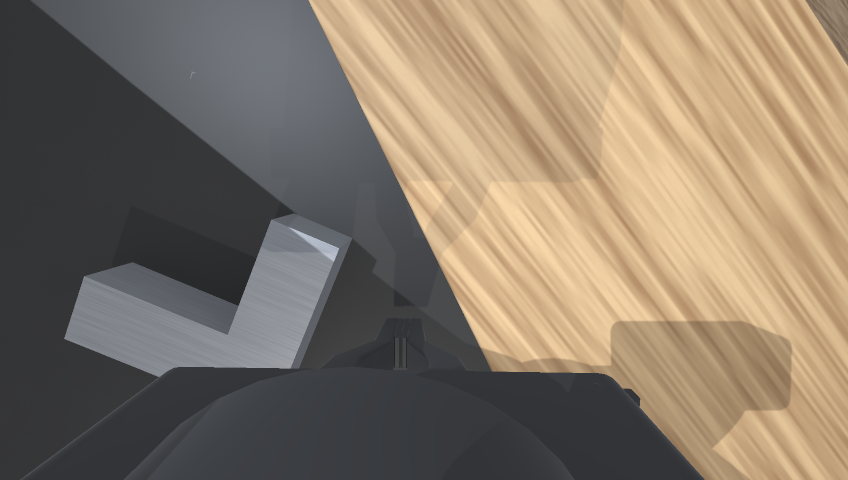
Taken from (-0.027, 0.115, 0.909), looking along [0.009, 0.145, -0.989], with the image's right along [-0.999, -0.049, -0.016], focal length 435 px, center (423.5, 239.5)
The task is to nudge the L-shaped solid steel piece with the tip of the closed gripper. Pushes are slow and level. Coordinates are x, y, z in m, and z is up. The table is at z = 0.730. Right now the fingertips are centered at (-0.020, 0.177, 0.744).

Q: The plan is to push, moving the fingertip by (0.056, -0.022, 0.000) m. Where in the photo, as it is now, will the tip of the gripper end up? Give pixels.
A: (264, 272)

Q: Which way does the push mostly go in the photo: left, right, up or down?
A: left

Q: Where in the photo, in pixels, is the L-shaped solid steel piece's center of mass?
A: (231, 318)

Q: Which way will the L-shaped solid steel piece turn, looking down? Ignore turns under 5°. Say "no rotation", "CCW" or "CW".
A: CCW
